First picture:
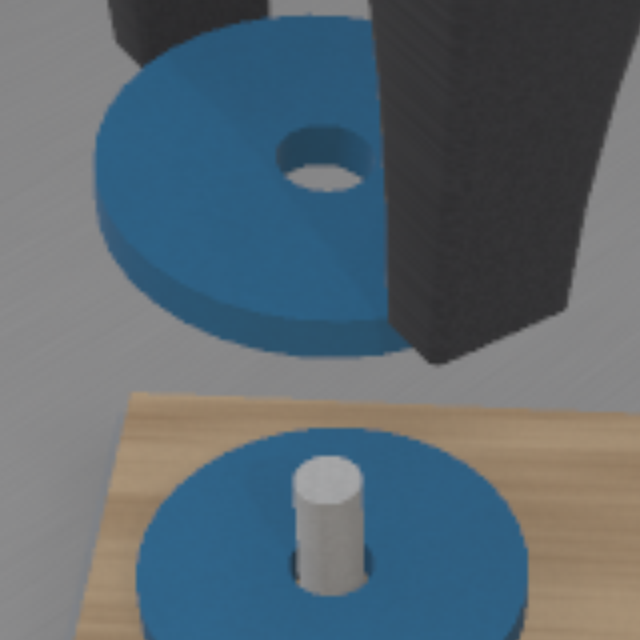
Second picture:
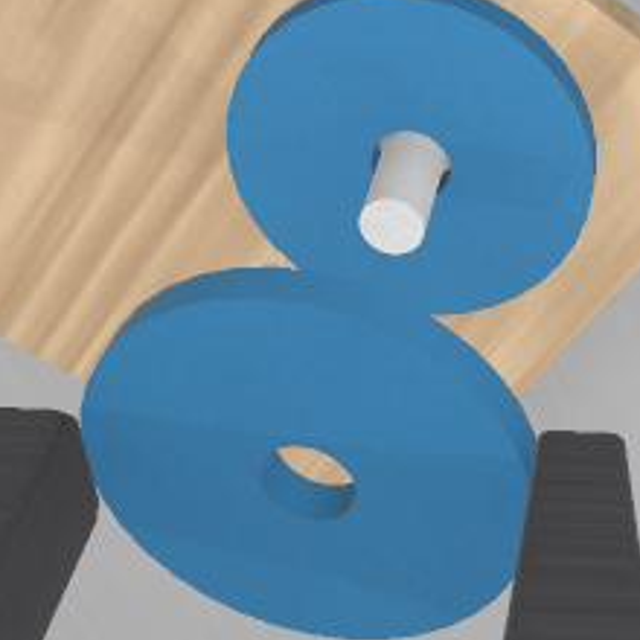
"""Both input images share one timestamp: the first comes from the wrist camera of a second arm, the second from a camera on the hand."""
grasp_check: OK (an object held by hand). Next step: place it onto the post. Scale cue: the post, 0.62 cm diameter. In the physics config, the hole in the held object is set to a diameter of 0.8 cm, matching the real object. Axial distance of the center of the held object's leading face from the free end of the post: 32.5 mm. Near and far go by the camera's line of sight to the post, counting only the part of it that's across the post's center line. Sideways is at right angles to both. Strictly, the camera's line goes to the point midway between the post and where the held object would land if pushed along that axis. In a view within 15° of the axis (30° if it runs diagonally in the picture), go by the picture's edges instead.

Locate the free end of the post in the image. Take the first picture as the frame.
(327, 480)

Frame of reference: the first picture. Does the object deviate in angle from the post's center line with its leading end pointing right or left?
Left

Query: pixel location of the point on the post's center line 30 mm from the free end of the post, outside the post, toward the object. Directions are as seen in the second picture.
(329, 423)

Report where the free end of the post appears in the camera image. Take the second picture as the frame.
(391, 227)

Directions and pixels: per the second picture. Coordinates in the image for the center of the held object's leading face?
(323, 448)

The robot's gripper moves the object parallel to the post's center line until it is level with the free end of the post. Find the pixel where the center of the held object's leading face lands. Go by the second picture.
(391, 233)

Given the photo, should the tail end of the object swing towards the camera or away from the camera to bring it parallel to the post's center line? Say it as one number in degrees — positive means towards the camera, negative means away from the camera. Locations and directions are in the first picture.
-4

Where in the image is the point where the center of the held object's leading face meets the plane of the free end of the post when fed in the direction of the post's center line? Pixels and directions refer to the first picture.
(335, 477)

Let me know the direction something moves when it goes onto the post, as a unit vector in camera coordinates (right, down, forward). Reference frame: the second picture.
[0.02, -0.65, 0.76]

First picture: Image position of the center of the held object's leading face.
(322, 197)

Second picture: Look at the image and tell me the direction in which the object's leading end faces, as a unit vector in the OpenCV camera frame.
[0.12, -0.67, 0.73]

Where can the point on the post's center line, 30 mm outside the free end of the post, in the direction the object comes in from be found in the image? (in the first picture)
(315, 223)

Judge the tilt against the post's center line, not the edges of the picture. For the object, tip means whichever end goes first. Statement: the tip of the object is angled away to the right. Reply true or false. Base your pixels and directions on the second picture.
true
